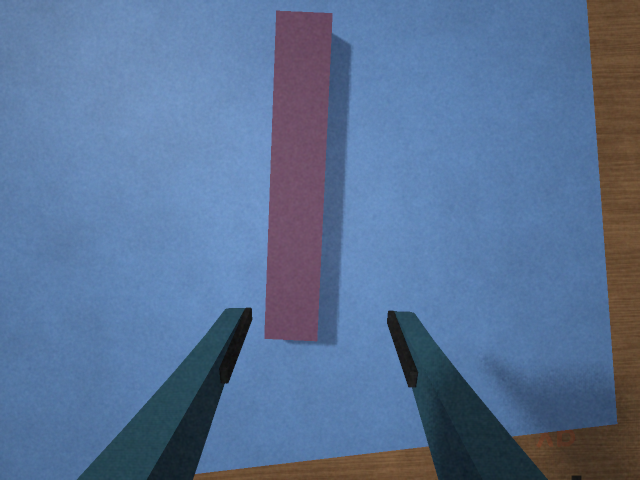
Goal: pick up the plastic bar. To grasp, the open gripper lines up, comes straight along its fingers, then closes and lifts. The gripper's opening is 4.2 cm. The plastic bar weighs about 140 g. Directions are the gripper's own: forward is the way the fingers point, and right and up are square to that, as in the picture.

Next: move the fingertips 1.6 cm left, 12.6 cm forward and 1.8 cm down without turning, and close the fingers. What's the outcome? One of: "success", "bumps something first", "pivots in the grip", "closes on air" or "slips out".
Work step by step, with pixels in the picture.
Open fingertips: (267, 238) and (327, 239)
Their height above the table: 0.8 cm
Way in: clear.
The fingers overlap it by 1.5 cm from their tips.
Width at the pads: 3.5 cm
Once gripped, the pads press on it head-on.
Weight: about 140 g
Center of mass: (298, 183)
The pads can hold that.
Answer: success
